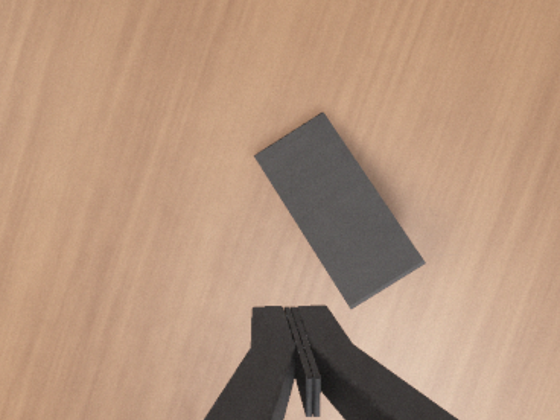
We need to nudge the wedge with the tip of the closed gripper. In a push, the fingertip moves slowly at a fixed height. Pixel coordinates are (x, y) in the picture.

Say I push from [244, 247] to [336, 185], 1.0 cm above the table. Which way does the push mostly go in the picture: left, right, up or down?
right

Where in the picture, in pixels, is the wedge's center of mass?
[346, 223]

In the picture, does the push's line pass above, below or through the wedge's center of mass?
Above it

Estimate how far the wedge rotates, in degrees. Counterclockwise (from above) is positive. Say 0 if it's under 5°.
-46
